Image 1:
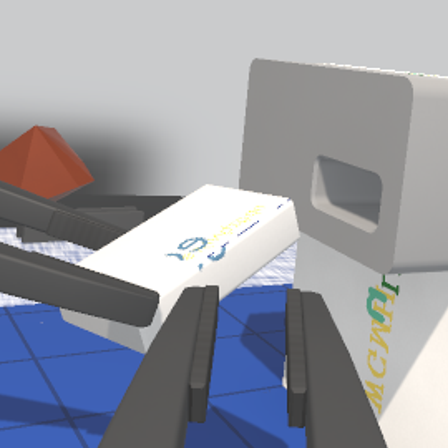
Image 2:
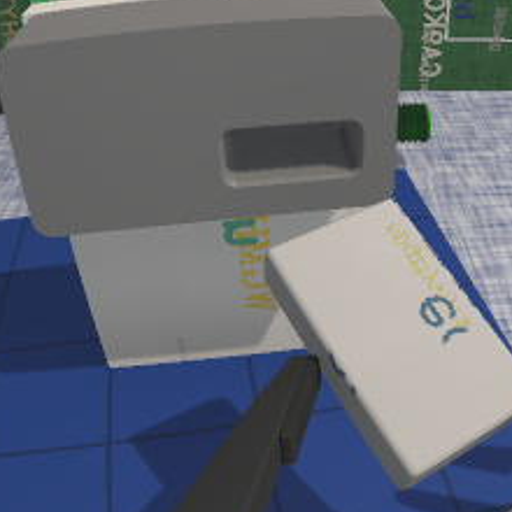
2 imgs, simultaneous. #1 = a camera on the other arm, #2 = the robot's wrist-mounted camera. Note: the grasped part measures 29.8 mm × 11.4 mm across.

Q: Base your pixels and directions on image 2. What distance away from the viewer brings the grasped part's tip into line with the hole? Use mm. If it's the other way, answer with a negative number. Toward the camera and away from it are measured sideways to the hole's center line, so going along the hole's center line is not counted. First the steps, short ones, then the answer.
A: Image 2: tip at x=328, y=236, hole at x=292, y=153
Image 1: tip at x=251, y=210, hole at x=343, y=191
Let g be the gap along the axis, d the offset away from image 2's camera, and s the offset to the right in image 2
s ≈ 3.7 mm
In image 2 it looks 17.8 mm out along the axis: 0.47 g + 0.88 d - 0.02 s = 17.8
In image 1 it looks 22.8 mm out along the axis: 0.84 g + 0.03 d - 0.54 s = 22.8
Solving: g = 29.4 mm, d = 4.6 mm
So: -4.6
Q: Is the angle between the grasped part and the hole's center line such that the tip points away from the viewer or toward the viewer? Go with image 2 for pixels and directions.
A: Toward
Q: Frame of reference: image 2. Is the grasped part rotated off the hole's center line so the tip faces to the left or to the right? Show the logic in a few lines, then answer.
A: Tip at x=328, y=236
50 mm back along its center line: x=472, y=443
If it were straight, that would be at x=379, y=431
The difference has a component of 97.9 px to the right
At about 6.15 px/mm, that's 97.9 / 6.15 = 15.9 mm
Its tail end leans asin(15.9 / 50) = 19° that way, so its tip points to the left
So: Left
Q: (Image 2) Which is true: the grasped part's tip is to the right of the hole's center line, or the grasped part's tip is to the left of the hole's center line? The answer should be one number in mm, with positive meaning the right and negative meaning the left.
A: 3.7
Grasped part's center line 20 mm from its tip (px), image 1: x=196, y=247
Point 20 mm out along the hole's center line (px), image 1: x=278, y=191
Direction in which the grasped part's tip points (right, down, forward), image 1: [0.65, -0.38, 0.66]
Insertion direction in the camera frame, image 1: [0.90, 0.03, 0.42]
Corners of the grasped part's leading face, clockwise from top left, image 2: x=266, y=249, x=390, y=197, x=382, y=226, x=265, y=276
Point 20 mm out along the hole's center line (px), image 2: x=301, y=198
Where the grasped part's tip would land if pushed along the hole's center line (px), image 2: x=311, y=166
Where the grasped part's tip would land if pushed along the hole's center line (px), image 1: x=351, y=209
